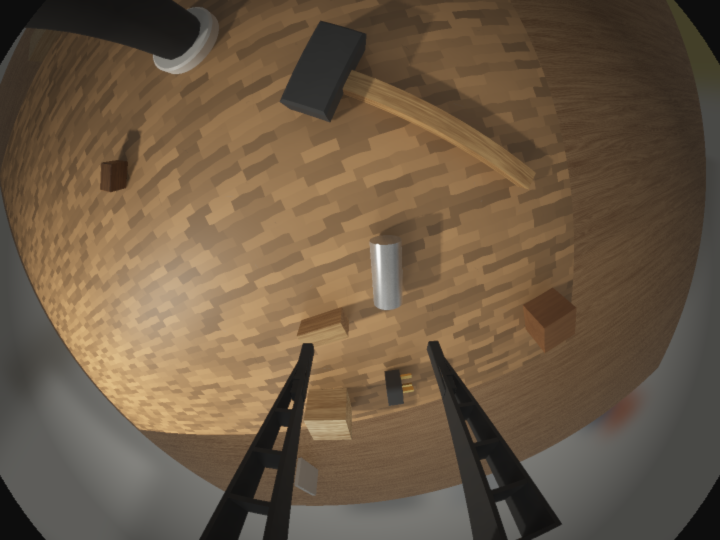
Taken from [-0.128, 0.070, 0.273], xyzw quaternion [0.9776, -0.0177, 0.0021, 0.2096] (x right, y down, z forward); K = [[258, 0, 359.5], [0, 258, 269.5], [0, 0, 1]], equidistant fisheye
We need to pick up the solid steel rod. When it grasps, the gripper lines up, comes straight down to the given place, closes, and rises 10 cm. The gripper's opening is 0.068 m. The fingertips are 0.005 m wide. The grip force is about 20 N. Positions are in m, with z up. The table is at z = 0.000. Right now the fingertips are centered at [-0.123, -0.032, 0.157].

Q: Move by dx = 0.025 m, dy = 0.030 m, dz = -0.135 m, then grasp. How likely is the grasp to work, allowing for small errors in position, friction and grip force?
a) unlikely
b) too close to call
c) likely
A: a
